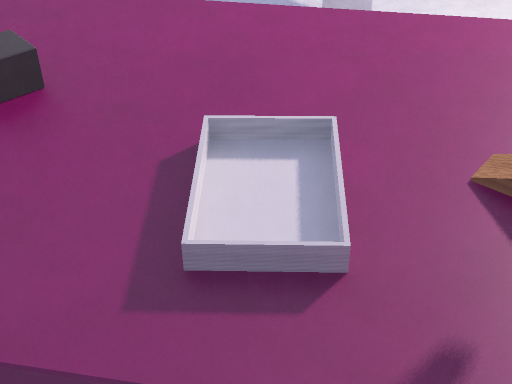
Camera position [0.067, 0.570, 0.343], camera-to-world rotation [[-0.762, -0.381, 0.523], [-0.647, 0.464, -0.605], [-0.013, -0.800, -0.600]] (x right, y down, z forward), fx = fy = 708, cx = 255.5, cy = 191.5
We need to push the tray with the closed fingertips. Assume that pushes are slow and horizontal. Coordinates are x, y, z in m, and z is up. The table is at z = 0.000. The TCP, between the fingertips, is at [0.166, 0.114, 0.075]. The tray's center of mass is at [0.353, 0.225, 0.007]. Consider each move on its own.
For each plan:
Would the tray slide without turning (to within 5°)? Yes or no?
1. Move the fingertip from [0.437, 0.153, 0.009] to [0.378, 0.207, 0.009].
Yes
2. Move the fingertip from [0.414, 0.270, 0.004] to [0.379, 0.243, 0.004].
Yes
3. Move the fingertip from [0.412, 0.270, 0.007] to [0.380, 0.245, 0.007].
Yes
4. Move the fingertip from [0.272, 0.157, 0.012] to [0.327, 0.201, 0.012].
Yes
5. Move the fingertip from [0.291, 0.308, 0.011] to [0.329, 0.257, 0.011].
Yes
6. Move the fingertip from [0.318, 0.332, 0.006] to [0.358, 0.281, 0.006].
No
